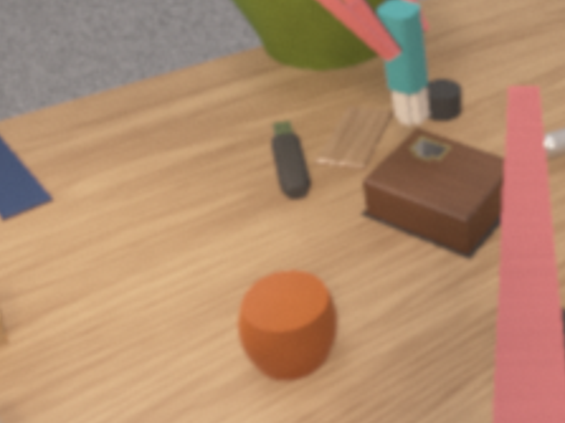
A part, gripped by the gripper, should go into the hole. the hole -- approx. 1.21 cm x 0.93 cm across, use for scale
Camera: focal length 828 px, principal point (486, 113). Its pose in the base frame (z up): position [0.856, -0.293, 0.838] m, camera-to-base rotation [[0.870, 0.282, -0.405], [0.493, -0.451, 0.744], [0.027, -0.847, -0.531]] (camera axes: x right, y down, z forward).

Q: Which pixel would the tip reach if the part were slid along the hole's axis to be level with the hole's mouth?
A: (414, 142)
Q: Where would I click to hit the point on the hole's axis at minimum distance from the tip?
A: (428, 122)
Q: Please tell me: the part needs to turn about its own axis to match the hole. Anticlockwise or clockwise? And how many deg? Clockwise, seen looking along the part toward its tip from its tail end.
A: Unclear from this view: probably between 6.0 degrees clockwise and 27.0 degrees anticlockwise. A closer look or another angle would help.
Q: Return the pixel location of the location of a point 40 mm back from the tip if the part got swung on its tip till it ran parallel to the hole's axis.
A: (404, 29)
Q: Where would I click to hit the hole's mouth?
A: (430, 148)
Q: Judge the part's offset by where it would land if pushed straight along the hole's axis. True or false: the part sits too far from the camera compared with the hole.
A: True
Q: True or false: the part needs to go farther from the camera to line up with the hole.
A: False
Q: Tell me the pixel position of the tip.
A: (412, 116)
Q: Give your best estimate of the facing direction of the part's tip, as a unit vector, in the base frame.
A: [0.03, 0.10, -0.99]
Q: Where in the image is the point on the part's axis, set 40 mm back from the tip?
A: (401, 29)
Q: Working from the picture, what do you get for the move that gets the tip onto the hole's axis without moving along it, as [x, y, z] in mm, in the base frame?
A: [7.4, -0.1, 0.0]
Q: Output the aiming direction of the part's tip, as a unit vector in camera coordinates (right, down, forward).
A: [0.05, 0.80, 0.59]
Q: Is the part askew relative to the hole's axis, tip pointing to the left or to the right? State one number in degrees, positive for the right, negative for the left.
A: 1.5
